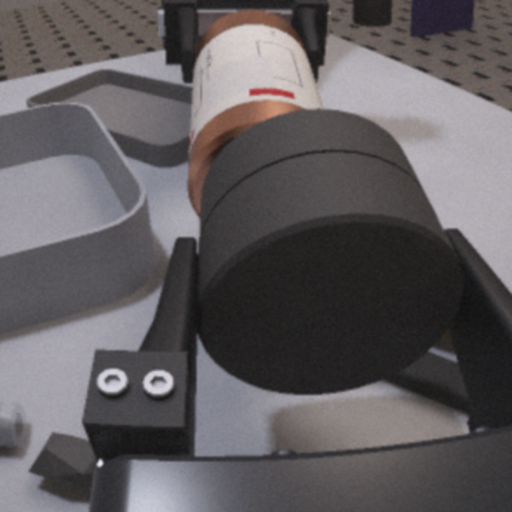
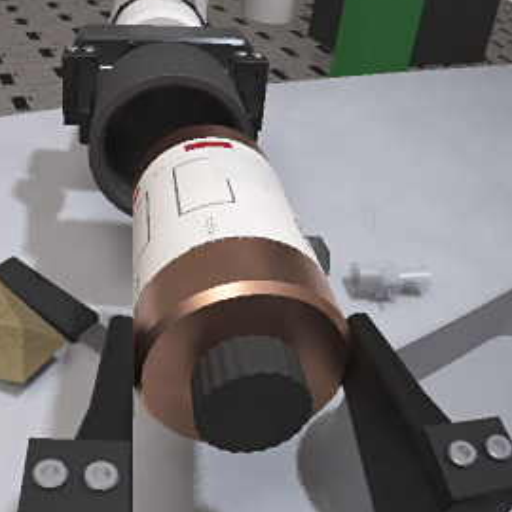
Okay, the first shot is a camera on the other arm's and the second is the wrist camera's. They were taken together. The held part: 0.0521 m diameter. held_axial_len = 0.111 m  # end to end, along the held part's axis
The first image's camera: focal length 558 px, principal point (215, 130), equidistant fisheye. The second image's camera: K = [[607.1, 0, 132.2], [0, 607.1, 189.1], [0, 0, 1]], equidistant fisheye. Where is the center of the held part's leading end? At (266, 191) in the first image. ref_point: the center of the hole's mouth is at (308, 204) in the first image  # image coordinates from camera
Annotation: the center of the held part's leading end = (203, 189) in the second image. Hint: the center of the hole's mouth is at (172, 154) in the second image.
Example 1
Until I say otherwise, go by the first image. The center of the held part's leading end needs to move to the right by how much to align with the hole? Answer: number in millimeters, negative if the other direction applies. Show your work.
Leading end at (266, 191), hole at (308, 204)
Gap along the axis ≈ 15.5 mm
Pushed straight in, it lands at (270, 221)
Its miss has a component of 40.7 px to the left
Scale that way ≈ 3.31 px/mm
Offset = 40.7 / 3.31 = 12.3 mm
Final answer: 12.3
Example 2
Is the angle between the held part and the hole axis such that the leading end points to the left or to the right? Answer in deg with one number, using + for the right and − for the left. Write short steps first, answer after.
Leading end at (266, 191)
50 mm back along its center line: (256, 112)
If it were straight, that would be at (257, 118)
The difference has a component of 0.8 px to the right
At about 2.48 px/mm, that's 0.8 / 2.48 = 0.3 mm
Its back end leans asin(0.3 / 50) = 0° that way
Final answer: 0
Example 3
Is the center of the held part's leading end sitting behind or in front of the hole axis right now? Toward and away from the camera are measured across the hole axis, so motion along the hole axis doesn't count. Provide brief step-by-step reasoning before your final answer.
The first image: leading end at (266, 191), hole at (308, 204)
The second image: leading end at (203, 189), hole at (172, 154)
Let g be the gap along the axis, d the offset away from the first image's camera, and s the offset to the right in the first image
s ≈ -12.3 mm
In the first image it looks 7.1 mm out along the axis: 0.62 g - 0.78 d - 0.05 s = 7.1
In the second image it looks 14.1 mm out along the axis: 0.43 g + 0.84 d - 0.32 s = 14.1
Solving: g = 15.6 mm, d = 4.1 mm
Final answer: behind
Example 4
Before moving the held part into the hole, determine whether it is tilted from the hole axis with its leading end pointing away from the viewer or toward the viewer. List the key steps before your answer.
Leading end at (266, 191)
50 mm back along its center line: (256, 112)
If it were straight, that would be at (257, 118)
The difference has a component of 5.8 px toward the viewer
At about 2.19 px/mm, that's 5.8 / 2.19 = 2.6 mm
Its back end leans asin(2.6 / 50) = 3° that way, so its leading end points away from the viewer
Final answer: away
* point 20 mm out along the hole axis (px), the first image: (300, 167)
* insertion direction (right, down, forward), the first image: [0.00, 0.50, -0.87]
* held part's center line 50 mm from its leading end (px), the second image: (221, 263)
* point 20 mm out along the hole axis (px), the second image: (175, 178)
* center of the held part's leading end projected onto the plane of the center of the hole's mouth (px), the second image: (200, 170)
